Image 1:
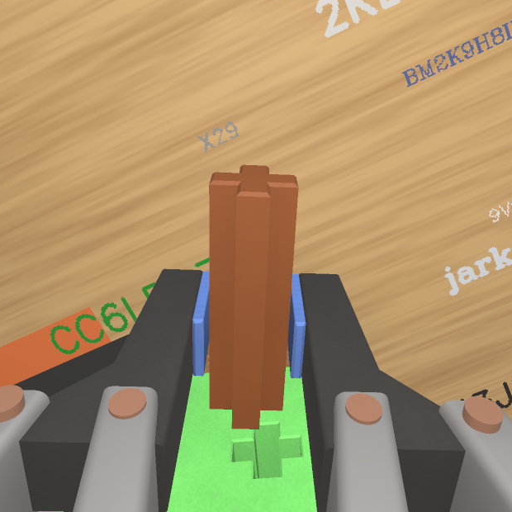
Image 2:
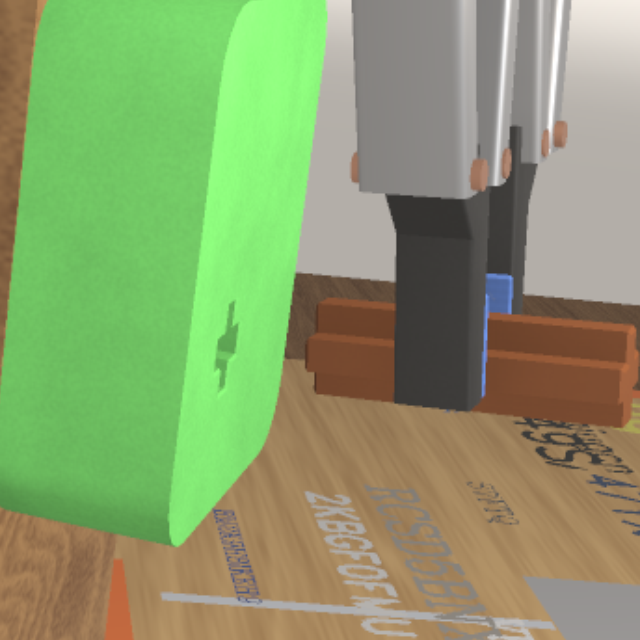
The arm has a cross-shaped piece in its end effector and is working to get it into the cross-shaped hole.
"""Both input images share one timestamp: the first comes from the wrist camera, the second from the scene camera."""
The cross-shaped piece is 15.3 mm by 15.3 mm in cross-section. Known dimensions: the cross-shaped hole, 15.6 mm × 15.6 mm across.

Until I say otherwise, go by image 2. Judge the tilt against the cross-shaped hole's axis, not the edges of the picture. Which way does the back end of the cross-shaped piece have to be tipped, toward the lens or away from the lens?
Away from the lens

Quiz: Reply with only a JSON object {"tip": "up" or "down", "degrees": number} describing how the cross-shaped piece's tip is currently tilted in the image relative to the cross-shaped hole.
{"tip": "down", "degrees": 4}

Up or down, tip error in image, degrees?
Down 4°

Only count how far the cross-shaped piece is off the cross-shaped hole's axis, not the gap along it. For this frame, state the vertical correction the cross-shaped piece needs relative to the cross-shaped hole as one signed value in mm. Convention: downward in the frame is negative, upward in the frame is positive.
-3.2 mm

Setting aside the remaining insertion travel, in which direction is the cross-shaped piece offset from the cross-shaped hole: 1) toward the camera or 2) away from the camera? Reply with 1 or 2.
2
